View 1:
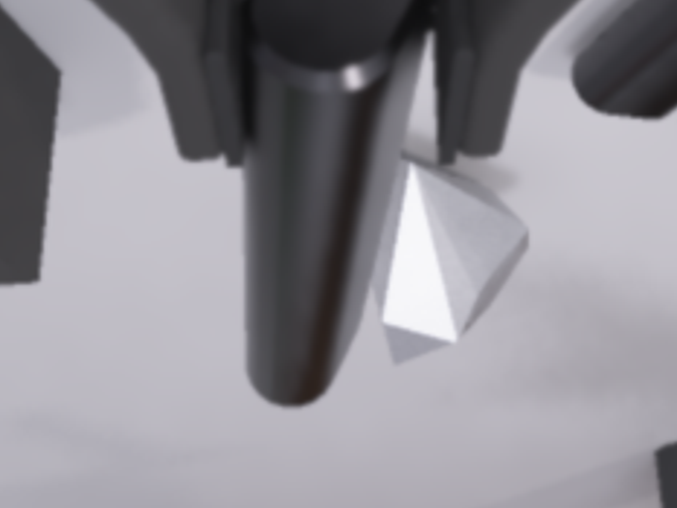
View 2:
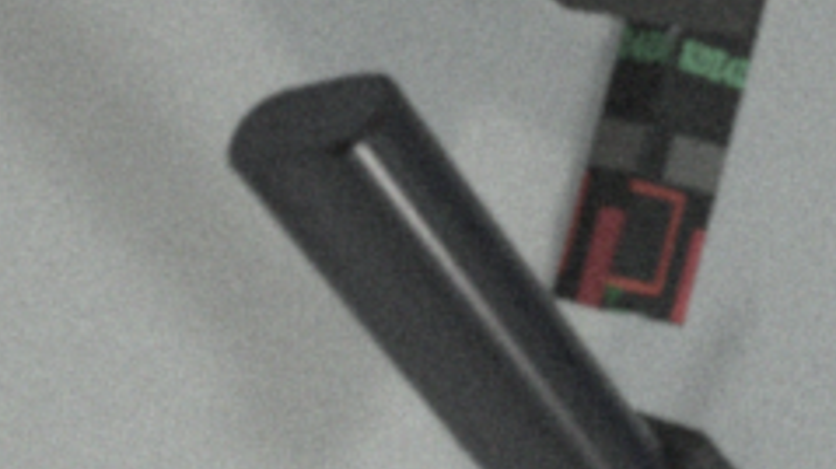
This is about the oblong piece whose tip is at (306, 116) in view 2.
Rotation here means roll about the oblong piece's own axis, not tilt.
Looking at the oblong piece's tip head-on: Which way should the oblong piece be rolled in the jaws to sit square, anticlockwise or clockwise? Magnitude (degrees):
Clockwise, 26°
